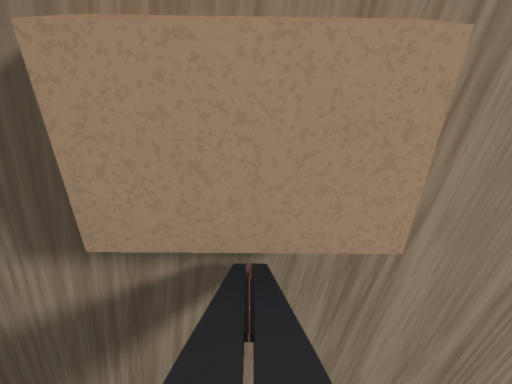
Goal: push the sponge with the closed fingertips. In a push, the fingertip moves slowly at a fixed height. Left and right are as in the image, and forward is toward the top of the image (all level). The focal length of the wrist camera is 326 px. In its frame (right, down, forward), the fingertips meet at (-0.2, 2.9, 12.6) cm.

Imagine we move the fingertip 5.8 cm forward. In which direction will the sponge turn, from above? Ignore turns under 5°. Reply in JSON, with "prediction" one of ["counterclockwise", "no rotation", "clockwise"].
{"prediction": "no rotation"}

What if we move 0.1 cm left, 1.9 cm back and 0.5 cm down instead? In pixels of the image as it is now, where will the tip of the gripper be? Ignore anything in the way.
(247, 293)

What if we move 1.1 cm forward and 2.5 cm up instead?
(248, 299)

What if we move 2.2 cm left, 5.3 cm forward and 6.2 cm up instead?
(82, 299)

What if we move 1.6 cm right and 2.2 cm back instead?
(288, 306)
